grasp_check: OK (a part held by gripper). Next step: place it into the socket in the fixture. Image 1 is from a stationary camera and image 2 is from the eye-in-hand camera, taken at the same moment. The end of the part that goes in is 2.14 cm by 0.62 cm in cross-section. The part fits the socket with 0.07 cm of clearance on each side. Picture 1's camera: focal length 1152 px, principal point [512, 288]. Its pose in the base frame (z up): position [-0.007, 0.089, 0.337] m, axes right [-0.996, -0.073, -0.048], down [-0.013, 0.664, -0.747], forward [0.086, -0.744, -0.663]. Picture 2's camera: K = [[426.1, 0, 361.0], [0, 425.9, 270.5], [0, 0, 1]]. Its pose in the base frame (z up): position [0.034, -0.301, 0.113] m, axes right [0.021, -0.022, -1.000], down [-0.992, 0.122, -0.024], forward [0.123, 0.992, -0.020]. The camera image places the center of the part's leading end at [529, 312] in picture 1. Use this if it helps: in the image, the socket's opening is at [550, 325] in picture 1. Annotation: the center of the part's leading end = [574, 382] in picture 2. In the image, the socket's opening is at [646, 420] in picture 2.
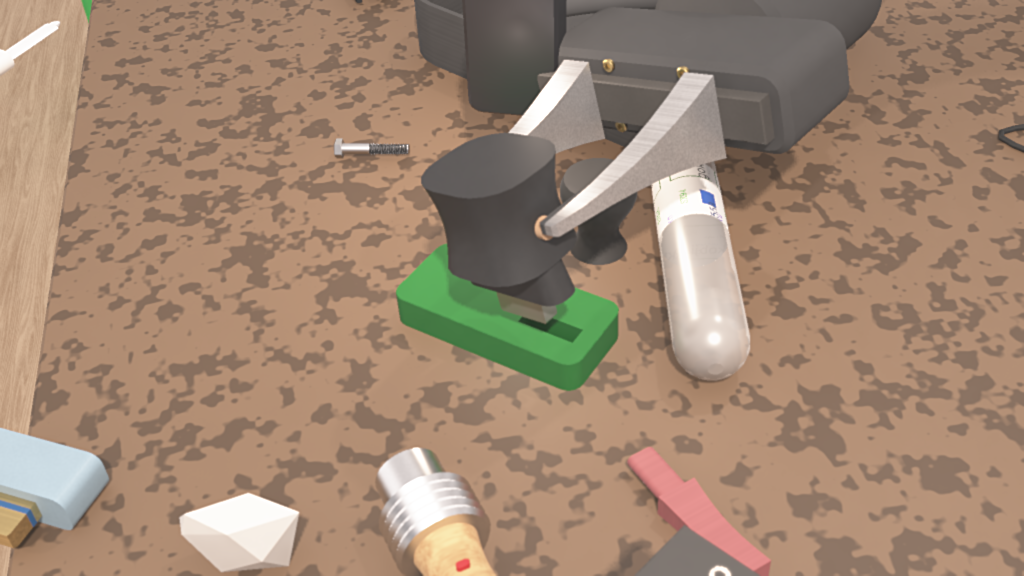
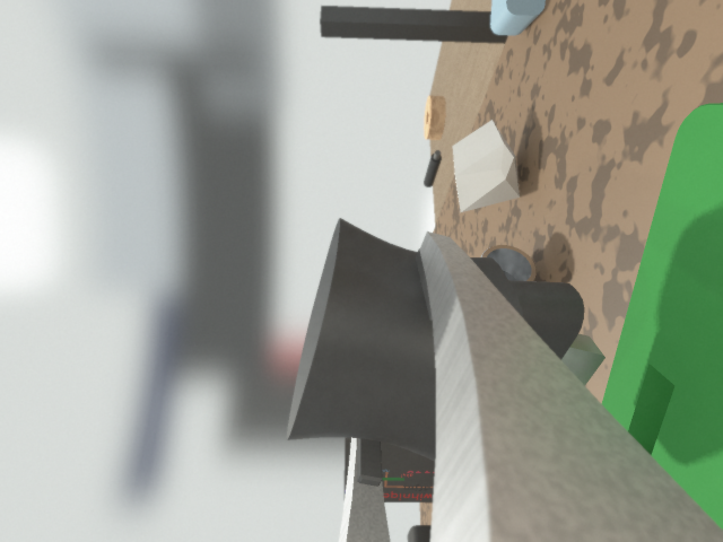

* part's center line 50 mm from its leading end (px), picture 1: [494, 188]
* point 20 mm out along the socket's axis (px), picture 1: [548, 284]
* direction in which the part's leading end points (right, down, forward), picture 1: [0.24, 0.82, 0.52]
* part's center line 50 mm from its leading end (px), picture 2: [357, 333]
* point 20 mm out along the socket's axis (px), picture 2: [550, 419]
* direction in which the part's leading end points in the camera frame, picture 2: [0.96, 0.24, 0.13]
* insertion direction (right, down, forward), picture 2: [1.00, 0.02, 0.02]
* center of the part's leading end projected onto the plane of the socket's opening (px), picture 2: [626, 383]
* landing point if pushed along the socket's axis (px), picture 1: [530, 336]
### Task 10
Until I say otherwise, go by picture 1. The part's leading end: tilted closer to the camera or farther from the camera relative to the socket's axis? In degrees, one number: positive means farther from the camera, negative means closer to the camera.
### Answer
-9
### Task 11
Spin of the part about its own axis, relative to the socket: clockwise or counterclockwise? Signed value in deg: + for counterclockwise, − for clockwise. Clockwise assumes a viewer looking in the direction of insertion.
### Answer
-9
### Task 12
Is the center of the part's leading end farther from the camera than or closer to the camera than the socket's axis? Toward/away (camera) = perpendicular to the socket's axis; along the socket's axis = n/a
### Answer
closer
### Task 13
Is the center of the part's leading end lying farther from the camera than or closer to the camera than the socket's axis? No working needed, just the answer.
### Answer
closer
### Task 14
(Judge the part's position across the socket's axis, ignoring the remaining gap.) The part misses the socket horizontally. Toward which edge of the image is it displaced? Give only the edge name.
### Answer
left
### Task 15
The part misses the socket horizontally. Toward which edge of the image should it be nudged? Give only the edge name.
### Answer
right
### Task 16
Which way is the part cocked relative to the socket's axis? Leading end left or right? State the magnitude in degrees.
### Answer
right, 11 degrees
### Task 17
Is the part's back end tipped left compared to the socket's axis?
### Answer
yes
